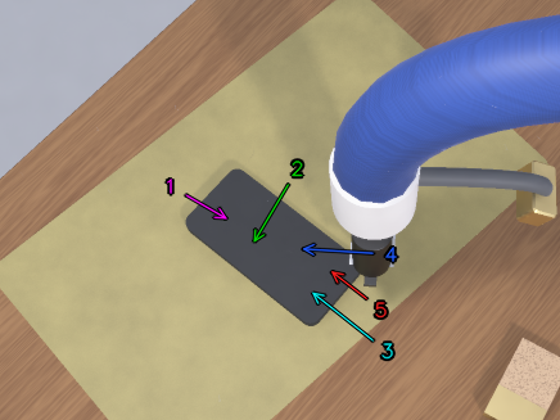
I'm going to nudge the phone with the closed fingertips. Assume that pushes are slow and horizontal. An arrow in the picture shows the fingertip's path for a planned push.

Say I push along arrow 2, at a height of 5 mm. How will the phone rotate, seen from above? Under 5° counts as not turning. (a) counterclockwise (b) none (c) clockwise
a
